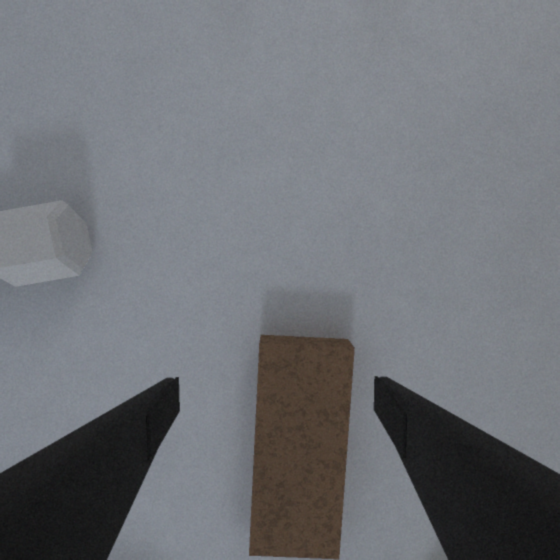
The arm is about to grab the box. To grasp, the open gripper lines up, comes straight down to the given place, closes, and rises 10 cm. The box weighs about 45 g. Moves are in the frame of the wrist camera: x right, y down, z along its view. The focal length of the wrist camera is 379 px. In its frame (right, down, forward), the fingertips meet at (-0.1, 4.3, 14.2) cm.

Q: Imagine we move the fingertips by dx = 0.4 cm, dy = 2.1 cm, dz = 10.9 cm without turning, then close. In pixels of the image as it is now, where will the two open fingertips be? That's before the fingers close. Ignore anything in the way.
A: (228, 376) and (338, 376)

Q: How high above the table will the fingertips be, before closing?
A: 0.5 cm

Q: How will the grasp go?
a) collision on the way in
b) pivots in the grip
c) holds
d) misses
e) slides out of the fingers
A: a
